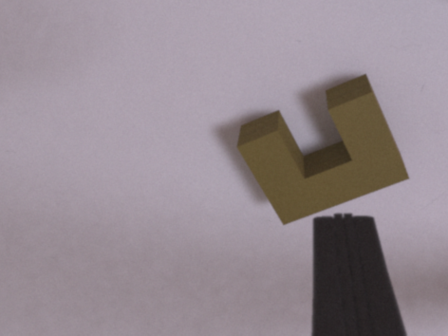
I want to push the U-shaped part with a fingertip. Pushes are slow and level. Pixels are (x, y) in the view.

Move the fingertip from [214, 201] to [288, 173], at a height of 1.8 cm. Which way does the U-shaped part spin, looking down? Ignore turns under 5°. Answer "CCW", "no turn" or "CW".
no turn
